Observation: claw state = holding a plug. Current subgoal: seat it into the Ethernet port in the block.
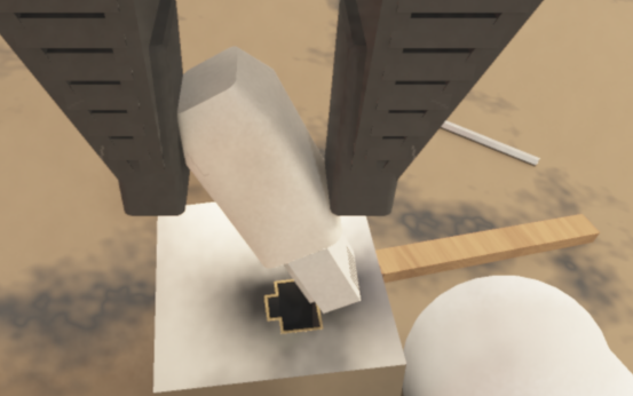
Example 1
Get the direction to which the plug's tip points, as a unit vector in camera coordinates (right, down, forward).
[0.48, 0.58, 0.66]
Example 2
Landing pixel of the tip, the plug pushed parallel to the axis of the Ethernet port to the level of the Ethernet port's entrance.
(338,318)
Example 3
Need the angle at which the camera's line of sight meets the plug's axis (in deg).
46
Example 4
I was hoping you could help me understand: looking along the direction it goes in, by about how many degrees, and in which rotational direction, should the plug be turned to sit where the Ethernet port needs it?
4° counterclockwise
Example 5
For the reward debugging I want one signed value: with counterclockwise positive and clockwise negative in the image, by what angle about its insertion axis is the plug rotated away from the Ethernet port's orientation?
-4°
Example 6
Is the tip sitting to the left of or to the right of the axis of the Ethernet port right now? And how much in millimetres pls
7.4 mm right
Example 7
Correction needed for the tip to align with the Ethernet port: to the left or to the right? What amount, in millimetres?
7.4 mm left
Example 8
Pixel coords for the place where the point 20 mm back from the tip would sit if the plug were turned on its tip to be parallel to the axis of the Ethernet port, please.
(342,193)
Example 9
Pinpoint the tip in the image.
(339,282)
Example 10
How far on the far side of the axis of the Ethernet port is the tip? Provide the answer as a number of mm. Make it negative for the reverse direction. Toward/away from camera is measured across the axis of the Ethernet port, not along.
-3.4
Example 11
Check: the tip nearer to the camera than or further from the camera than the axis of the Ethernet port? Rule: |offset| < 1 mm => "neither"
Nearer
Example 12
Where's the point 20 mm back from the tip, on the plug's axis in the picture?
(286,201)
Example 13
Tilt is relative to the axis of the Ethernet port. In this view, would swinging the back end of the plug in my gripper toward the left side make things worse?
Yes
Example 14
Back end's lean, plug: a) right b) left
b
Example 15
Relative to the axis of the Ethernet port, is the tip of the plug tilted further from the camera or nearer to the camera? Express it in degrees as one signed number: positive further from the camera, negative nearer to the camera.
-1
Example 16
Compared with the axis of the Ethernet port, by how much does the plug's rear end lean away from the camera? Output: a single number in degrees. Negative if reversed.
1
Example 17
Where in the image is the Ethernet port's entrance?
(297,304)
